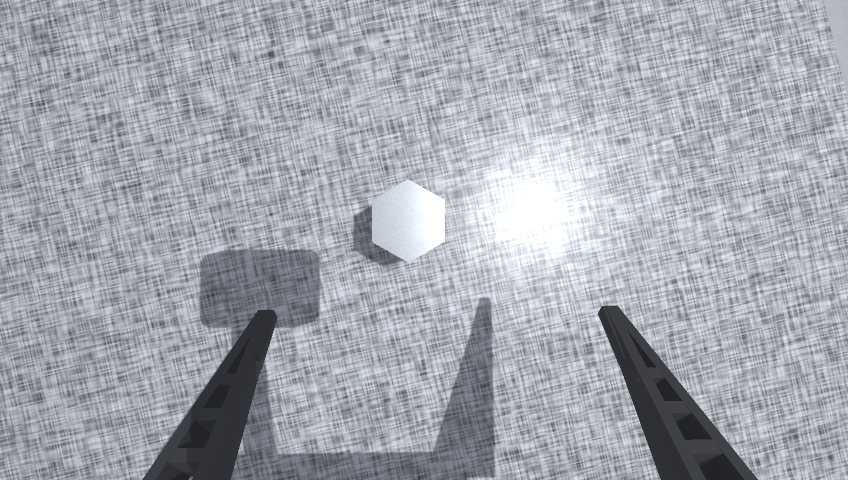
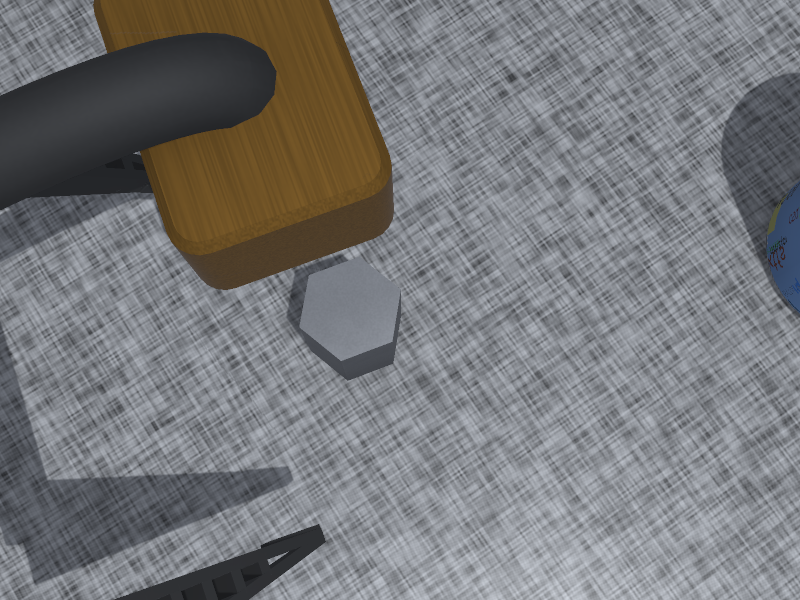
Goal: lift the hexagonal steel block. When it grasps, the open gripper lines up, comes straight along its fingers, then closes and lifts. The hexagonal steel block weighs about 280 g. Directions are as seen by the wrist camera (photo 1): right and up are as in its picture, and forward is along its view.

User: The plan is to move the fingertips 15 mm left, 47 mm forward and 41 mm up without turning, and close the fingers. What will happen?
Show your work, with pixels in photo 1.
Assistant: Open fingertips: (284, 202) and (517, 199)
Their height above the table: 35 mm
Way in: clear.
The fingers overlap it by 14 mm from their tips.
Width at the pads: 31 mm
Once gripped, the pads press on it head-on.
Weight: about 280 g
Center of mass: (409, 223)
The pads can hold that.
Answer: It's held firmly, and lifts cleanly.

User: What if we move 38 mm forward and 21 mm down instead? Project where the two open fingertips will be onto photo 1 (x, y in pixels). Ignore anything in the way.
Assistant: (311, 345) and (557, 342)

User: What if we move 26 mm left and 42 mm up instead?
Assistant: (195, 184) and (519, 181)

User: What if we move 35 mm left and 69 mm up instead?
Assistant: (167, 98) and (491, 96)

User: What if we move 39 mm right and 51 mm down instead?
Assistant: (397, 472) and (719, 467)
